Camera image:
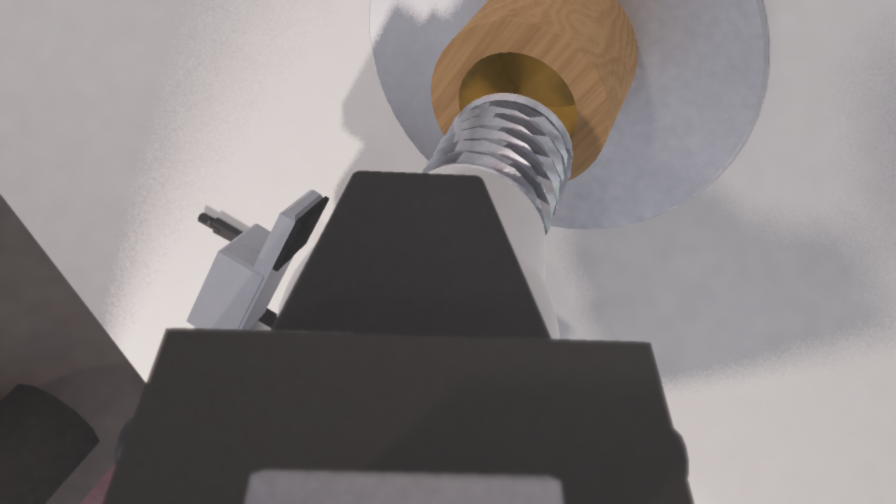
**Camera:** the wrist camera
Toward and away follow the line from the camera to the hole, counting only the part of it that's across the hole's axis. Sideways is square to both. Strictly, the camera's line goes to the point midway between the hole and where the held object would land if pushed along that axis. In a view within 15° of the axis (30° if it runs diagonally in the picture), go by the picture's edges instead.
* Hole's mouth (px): (516, 110)
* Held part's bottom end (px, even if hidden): (512, 146)
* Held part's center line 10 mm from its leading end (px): (498, 175)
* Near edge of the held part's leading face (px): (539, 104)
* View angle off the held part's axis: 36.8 deg
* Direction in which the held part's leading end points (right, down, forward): [0.33, -0.65, 0.68]
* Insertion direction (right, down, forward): [0.39, -0.63, 0.67]
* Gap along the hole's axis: 12.7 mm
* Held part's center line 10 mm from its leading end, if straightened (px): (495, 174)
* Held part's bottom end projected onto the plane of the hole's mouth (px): (531, 115)

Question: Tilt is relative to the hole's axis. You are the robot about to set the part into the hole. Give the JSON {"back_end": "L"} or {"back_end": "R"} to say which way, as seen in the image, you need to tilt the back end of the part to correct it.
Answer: {"back_end": "L"}

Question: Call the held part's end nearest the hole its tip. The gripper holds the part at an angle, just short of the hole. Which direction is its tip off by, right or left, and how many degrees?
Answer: Left, 3.6 degrees
